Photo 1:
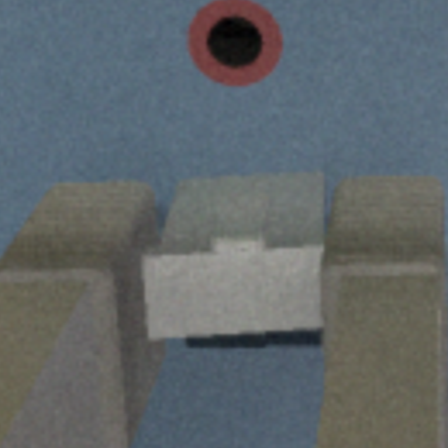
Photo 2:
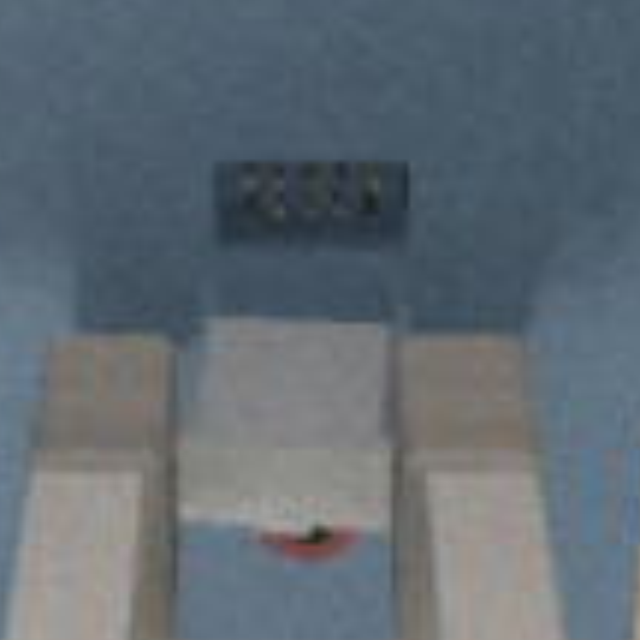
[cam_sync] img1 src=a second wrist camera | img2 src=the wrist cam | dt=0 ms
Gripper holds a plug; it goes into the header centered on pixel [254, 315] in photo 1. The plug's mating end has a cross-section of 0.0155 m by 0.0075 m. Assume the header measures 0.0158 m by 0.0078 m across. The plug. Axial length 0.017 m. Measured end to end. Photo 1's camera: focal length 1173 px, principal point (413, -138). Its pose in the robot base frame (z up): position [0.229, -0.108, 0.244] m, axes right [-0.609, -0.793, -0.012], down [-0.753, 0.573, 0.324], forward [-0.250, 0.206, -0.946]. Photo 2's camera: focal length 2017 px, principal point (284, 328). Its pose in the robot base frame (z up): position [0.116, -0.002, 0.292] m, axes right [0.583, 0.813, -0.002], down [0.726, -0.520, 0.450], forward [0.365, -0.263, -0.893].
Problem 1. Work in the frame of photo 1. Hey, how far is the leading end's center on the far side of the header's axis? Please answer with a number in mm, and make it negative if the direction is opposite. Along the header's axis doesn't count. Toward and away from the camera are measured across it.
-13

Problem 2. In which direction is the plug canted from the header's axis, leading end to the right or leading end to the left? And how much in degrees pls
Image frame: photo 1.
3° left

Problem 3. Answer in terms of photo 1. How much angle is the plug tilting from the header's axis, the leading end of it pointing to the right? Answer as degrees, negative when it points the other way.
-3

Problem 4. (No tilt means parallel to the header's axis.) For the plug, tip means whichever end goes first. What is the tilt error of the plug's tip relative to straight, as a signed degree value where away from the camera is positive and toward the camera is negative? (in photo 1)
+6°
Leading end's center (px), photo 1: (253, 207)
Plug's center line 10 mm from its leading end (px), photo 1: (246, 253)
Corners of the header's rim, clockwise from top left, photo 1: (179, 285), (325, 282), (329, 346), (185, 348)
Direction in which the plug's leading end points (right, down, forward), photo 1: [-0.06, -0.16, 0.99]
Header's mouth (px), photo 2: (311, 205)
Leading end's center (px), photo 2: (299, 353)
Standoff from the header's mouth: 1 mm
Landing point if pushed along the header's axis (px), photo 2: (299, 347)
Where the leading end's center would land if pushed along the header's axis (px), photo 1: (255, 202)

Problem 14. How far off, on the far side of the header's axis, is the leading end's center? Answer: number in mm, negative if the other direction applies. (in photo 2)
+14

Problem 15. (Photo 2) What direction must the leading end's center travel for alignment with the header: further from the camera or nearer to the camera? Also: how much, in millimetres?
14 mm nearer

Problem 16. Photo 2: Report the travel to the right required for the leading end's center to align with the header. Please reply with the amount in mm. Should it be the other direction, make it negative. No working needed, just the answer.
+1
